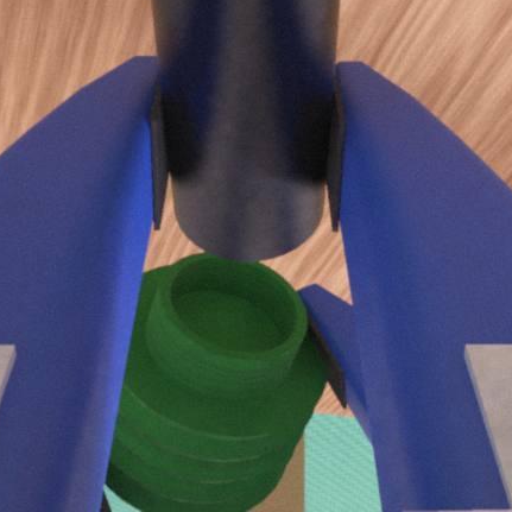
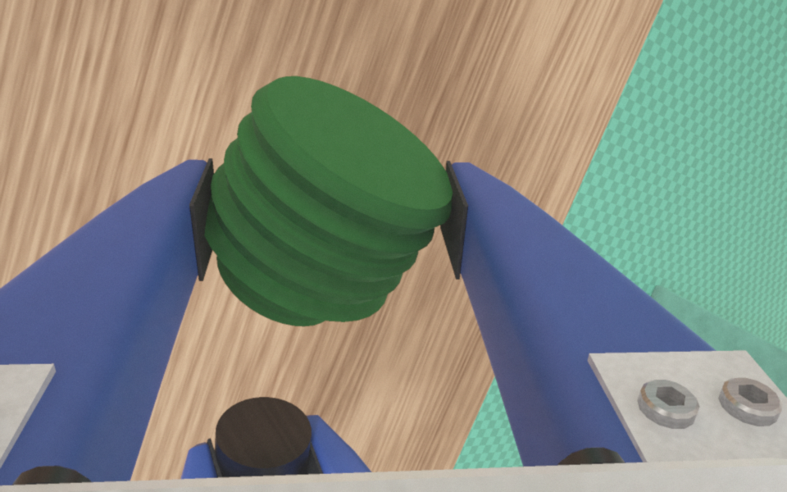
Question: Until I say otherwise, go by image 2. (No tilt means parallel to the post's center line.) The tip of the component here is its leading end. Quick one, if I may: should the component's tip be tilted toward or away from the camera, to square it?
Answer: Toward
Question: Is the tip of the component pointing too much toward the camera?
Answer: No
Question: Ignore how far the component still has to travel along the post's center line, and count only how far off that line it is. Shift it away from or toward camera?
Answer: Toward
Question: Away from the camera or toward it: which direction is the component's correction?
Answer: Toward the camera.
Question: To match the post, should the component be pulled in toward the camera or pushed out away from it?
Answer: Pulled in
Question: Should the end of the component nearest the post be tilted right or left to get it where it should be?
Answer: right
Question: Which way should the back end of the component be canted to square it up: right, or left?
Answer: It should be canted left.
